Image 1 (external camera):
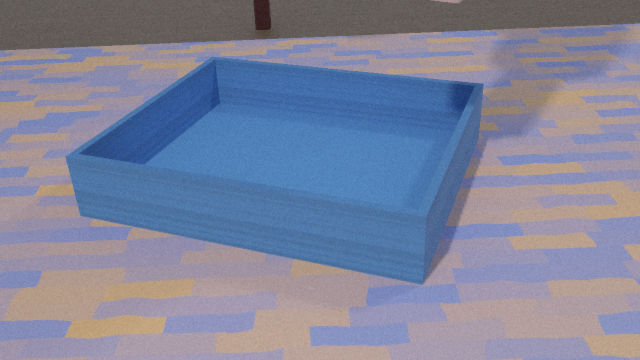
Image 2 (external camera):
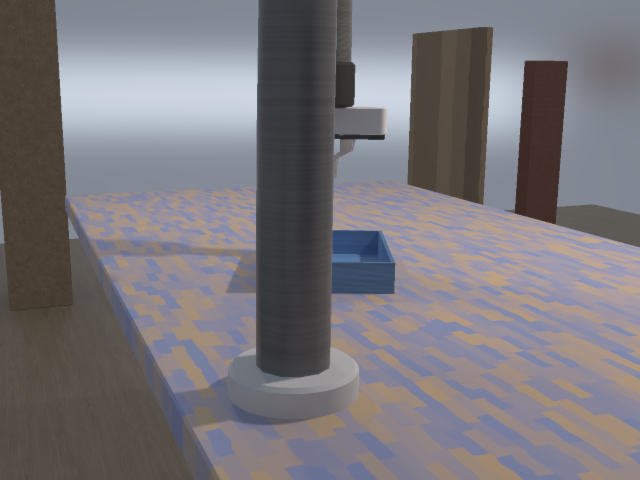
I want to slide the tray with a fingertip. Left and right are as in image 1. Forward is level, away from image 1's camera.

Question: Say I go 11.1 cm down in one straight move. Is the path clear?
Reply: No
